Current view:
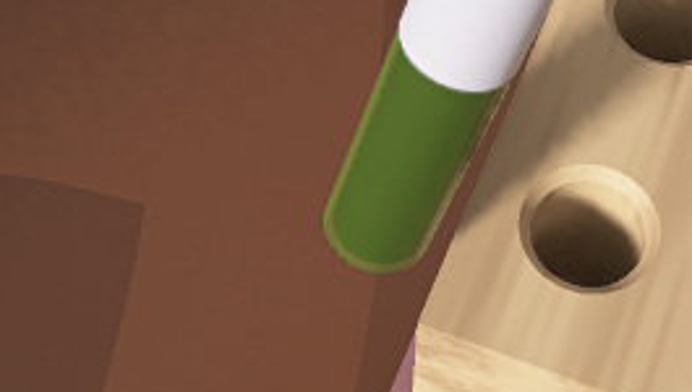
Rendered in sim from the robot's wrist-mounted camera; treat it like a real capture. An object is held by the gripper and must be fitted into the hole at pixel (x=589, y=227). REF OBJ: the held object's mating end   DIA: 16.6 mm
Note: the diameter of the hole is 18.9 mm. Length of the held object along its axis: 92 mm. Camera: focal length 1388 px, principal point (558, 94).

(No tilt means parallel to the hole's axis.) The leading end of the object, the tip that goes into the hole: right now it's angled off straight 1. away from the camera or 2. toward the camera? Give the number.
2
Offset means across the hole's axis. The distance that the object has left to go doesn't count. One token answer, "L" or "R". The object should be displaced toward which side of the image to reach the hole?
R
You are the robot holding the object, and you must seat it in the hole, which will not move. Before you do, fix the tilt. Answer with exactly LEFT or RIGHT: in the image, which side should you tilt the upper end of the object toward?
LEFT
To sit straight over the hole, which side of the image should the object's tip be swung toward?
Right
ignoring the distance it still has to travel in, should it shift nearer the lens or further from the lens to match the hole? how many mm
further from the lens, 7.6 mm
